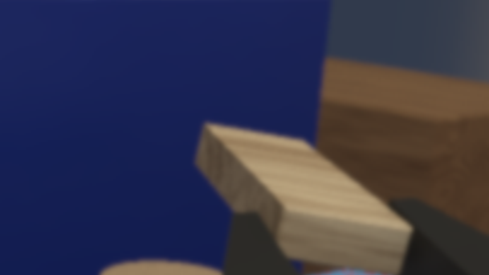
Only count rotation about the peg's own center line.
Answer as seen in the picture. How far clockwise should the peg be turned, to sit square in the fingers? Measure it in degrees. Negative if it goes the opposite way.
-15
